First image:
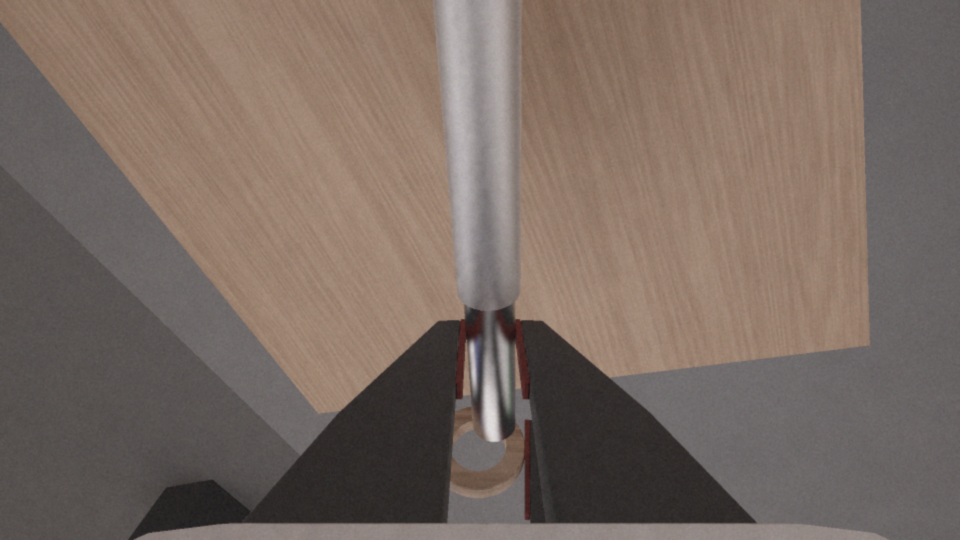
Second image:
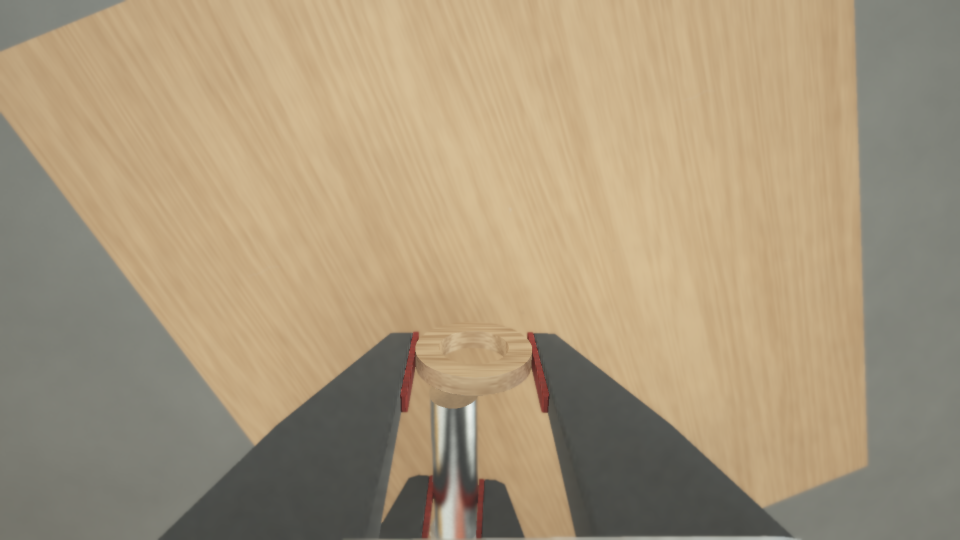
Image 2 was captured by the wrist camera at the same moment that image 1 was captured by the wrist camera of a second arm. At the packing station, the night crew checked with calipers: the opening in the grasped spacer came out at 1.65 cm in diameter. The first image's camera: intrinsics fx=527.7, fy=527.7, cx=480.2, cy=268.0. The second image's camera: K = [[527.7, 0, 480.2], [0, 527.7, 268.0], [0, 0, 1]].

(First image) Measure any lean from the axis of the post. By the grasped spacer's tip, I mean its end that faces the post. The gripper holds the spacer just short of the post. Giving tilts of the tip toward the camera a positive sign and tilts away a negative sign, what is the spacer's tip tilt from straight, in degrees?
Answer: +6°
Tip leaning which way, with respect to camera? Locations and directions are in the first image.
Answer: Toward the camera.
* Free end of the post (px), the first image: (494, 423)
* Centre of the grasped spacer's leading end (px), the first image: (478, 444)
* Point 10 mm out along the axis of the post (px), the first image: (495, 445)
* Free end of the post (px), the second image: (453, 392)
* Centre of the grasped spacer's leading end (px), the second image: (473, 364)
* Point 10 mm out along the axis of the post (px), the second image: (453, 358)
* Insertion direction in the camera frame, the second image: [-0.01, 0.91, 0.42]
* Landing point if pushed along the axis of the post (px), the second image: (473, 393)
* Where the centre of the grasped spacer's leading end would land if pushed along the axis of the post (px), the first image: (476, 425)
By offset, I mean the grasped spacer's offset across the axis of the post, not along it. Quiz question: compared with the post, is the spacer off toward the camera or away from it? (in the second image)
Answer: Toward it
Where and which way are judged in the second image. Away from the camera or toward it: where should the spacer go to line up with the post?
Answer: Away from it
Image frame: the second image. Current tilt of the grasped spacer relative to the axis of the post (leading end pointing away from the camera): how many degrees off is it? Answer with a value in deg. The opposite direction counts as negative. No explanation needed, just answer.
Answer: -5
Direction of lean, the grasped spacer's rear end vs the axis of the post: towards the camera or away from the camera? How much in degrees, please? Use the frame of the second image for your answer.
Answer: Away, 5°
